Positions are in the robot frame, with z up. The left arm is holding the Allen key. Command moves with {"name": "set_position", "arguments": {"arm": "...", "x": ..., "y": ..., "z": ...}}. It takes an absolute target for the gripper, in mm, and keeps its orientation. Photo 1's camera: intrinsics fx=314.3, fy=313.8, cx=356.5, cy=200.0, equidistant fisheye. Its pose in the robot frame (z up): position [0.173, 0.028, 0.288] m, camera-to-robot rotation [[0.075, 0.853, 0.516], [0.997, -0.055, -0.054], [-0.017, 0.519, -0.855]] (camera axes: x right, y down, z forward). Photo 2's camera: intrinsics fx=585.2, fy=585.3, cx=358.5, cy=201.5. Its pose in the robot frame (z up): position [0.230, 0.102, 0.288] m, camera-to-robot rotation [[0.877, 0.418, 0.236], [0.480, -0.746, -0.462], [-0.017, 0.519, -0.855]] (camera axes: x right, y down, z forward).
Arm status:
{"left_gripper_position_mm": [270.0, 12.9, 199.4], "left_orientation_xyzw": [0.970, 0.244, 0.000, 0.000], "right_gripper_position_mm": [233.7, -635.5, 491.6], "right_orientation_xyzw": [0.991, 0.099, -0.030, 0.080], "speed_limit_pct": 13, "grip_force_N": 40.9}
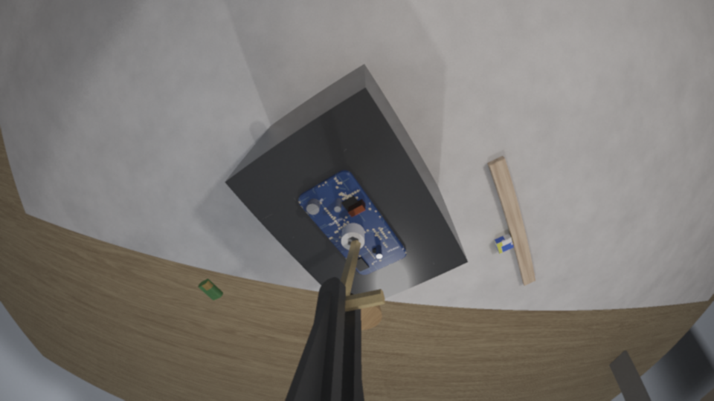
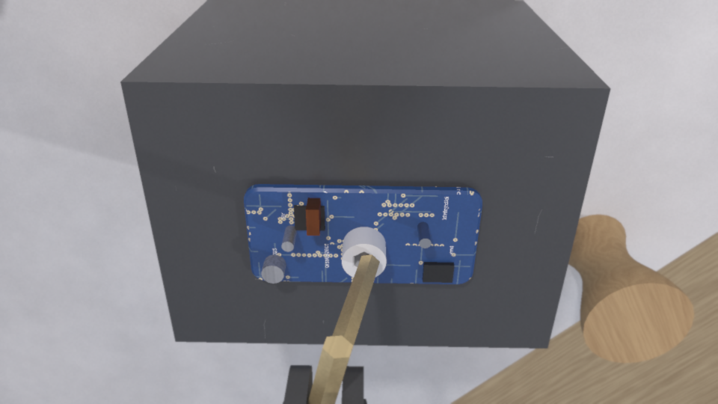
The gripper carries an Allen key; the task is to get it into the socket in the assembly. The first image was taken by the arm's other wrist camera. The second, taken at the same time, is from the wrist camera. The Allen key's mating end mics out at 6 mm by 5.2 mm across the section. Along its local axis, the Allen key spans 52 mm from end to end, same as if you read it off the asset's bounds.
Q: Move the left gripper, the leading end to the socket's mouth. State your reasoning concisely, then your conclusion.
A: Now at [270.0, 12.9, 199.4]
Move by [-1.0, -1.6, -1.3]
x: 270.0 - 1.0 = 269.0
y: 12.9 - 1.6 = 11.3
z: 199.4 - 1.3 = 198.1
=> {"name": "set_position", "arguments": {"arm": "left", "x": 269.0, "y": 11.3, "z": 198.1}}
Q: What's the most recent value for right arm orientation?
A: [0.991, 0.099, -0.030, 0.080]
